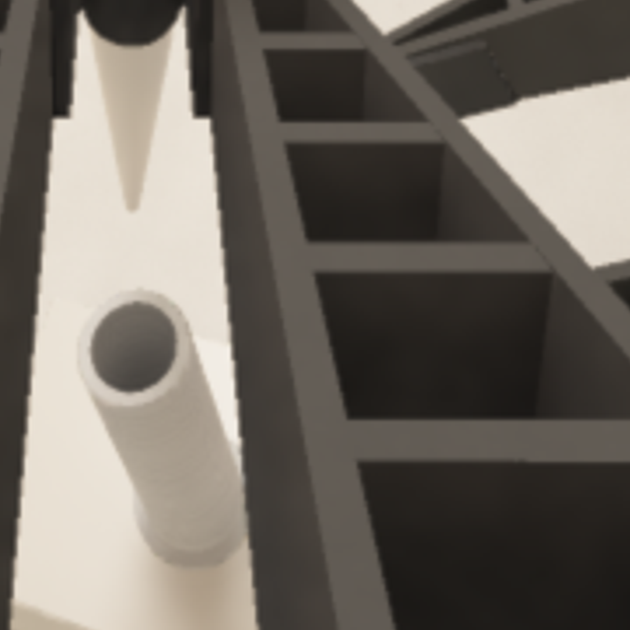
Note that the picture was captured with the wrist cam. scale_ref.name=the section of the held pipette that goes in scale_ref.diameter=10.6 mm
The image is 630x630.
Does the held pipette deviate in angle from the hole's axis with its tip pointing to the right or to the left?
Left
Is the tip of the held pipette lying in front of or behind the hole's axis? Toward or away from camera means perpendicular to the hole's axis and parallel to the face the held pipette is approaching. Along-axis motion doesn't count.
Behind
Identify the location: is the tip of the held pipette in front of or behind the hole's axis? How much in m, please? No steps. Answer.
Behind, 0.016 m
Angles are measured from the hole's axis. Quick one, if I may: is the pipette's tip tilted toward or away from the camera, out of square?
Away
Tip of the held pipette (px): (132, 205)
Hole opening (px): (133, 346)
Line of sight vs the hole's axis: 27.4 deg
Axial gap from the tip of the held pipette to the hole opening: 0.004 m
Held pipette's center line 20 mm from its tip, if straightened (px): (102, 121)
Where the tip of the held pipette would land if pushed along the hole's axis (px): (137, 219)
